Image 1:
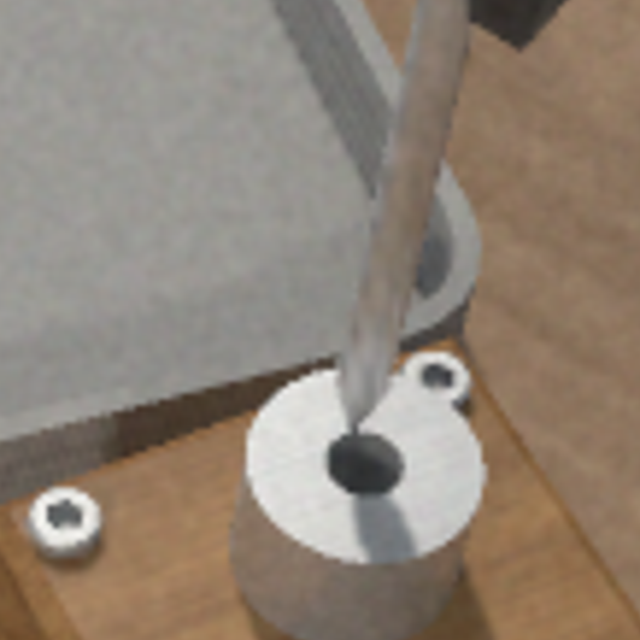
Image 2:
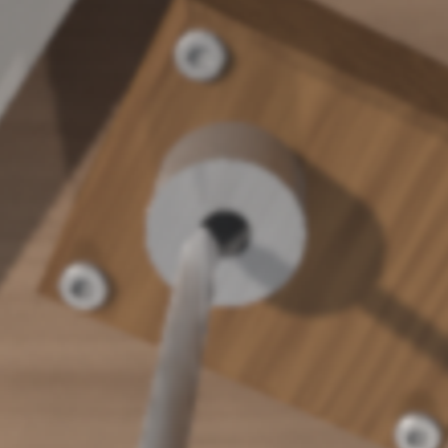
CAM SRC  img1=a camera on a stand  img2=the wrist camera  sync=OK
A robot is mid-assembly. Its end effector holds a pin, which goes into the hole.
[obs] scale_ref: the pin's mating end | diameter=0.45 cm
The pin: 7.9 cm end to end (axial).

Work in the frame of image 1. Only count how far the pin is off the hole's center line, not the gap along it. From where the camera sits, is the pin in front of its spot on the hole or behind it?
behind
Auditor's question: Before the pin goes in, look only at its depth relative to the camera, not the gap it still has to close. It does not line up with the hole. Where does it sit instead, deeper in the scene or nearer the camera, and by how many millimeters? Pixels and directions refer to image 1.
Deeper in the scene, 2 mm
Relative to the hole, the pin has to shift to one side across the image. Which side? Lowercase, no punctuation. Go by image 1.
right
